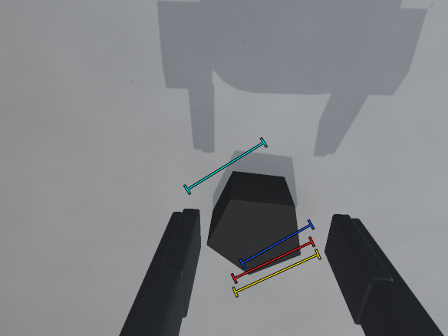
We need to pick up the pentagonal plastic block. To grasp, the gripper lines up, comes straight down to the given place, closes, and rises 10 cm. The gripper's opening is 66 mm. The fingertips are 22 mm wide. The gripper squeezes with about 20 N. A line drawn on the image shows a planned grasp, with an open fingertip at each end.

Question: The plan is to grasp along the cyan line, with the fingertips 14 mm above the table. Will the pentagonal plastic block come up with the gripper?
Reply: No
